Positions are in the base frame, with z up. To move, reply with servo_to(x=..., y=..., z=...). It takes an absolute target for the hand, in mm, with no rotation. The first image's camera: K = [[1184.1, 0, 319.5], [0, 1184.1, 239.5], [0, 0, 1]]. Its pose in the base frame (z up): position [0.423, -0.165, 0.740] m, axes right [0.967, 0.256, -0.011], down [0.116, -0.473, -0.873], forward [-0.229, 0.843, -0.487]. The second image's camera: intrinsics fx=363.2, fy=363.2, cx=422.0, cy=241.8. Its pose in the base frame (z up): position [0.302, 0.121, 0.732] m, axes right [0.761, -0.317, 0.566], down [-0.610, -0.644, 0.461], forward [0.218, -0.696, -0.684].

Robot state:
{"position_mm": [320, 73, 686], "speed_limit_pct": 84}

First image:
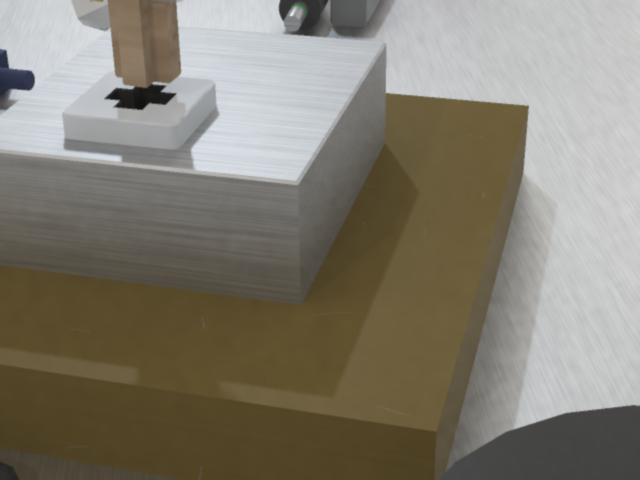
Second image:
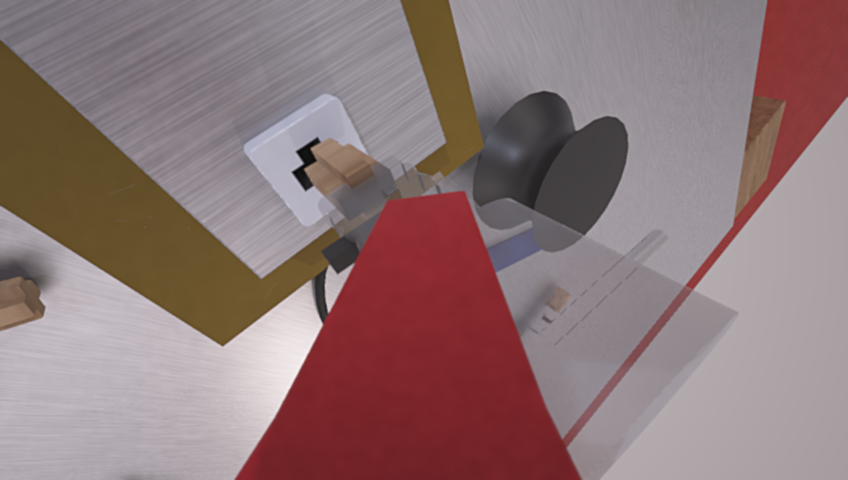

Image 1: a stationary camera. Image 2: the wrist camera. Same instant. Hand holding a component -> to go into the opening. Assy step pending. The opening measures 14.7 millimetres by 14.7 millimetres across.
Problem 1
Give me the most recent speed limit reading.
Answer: 84%
